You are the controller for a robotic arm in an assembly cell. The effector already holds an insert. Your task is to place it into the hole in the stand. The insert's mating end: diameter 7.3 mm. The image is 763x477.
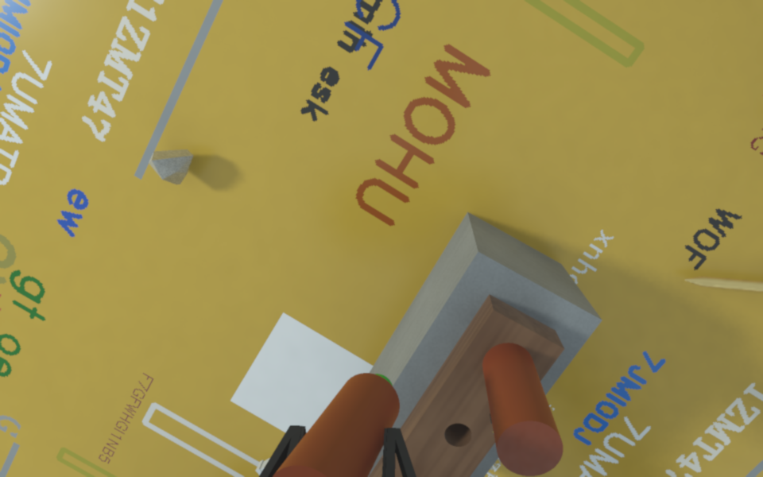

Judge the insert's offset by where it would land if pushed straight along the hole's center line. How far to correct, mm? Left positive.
-22 mm

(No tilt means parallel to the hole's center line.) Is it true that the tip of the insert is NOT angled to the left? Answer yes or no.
yes

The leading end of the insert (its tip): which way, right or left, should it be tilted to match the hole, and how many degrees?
Left, 10°

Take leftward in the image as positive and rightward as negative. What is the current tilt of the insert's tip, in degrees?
-10°

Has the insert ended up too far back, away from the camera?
No

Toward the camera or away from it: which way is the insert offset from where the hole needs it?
Toward

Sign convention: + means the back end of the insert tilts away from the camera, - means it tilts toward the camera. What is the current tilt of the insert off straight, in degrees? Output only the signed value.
-5

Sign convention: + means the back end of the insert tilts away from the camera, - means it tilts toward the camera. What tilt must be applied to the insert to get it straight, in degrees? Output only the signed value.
+5
